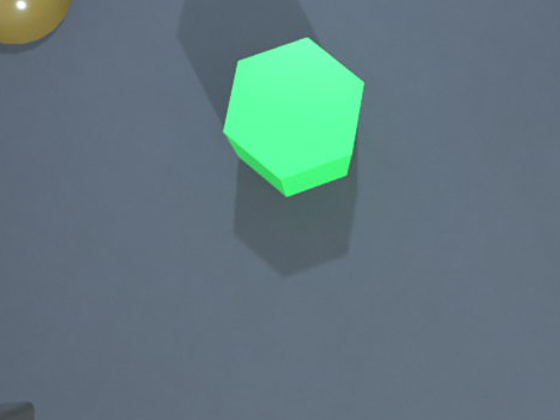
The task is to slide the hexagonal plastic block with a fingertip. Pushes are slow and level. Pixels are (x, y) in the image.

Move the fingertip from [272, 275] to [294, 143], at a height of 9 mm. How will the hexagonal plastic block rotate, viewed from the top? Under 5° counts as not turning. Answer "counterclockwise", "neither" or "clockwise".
neither
